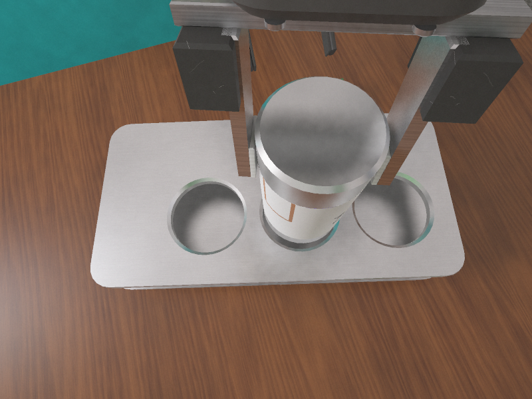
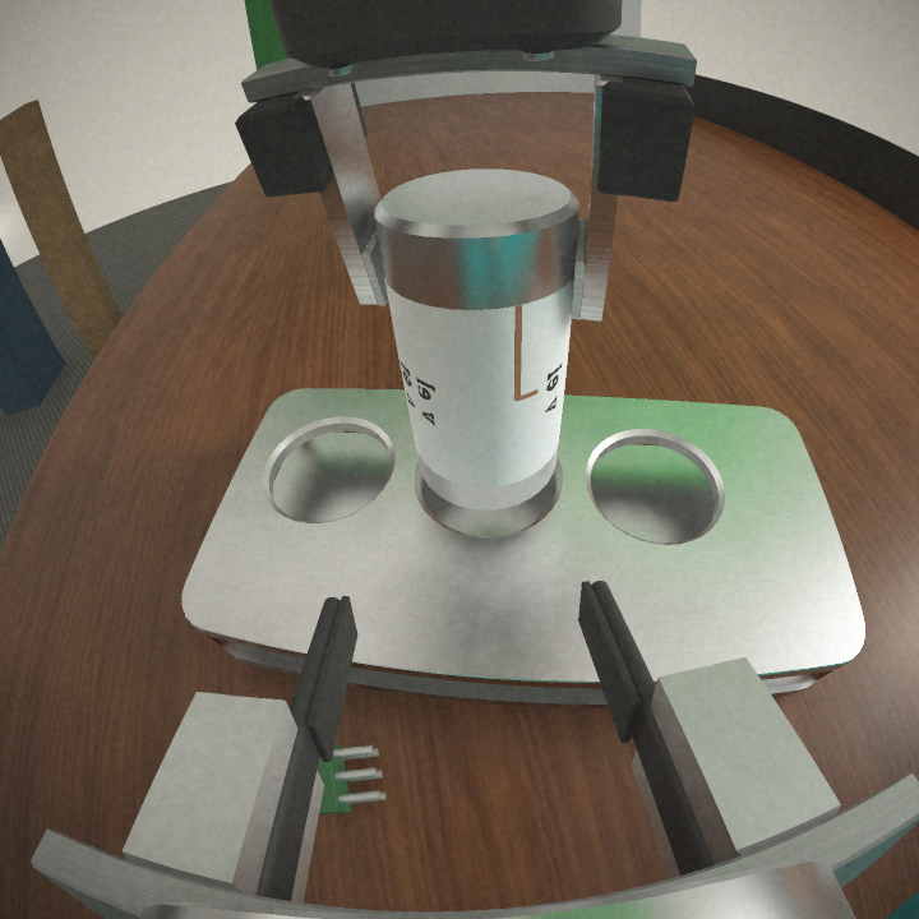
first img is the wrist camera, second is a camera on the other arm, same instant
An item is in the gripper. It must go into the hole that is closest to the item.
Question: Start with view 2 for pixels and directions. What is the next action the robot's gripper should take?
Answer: It's lined up and straight, so guide it straight in.
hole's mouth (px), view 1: (299, 211)
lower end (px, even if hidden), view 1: (300, 207)
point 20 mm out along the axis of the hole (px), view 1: (302, 202)
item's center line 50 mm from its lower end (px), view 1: (308, 177)
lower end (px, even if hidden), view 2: (487, 457)
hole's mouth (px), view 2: (488, 474)
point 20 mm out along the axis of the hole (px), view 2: (486, 437)
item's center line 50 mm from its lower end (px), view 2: (483, 341)
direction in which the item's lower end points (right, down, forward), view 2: [0.06, 0.68, 0.73]
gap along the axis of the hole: 10 mm
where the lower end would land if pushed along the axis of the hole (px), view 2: (488, 474)
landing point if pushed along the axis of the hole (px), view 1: (299, 211)
